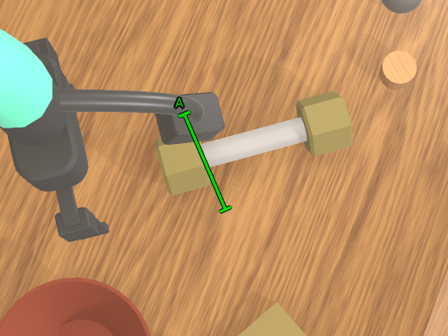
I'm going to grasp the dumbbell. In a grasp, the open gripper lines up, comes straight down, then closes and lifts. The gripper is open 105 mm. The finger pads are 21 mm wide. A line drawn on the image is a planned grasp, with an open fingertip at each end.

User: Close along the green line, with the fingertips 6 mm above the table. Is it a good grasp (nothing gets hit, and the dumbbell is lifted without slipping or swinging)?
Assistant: No
